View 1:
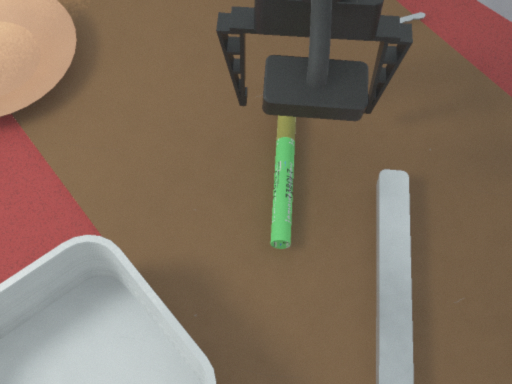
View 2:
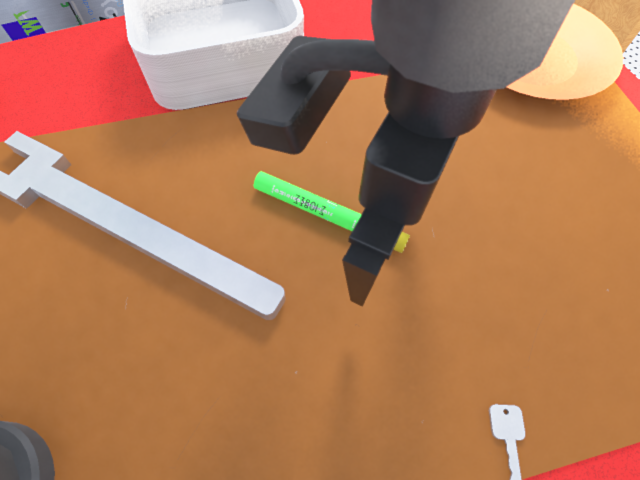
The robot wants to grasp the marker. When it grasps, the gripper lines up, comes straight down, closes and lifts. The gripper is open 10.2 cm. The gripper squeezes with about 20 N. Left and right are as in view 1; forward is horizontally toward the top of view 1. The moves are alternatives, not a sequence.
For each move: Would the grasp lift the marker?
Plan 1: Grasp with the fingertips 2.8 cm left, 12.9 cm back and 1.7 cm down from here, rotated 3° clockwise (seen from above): No
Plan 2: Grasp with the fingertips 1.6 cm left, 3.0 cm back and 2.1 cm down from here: Yes
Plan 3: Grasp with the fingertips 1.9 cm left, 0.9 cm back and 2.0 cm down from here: Yes
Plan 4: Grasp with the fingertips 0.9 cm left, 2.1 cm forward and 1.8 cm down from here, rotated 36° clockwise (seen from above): No
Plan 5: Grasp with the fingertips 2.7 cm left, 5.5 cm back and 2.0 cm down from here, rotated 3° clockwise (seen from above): Yes
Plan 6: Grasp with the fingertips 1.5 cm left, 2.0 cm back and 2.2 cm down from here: Yes
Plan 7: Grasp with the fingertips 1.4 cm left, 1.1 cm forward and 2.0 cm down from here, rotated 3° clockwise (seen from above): Yes
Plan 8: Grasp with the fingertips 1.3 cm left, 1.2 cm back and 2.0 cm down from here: Yes
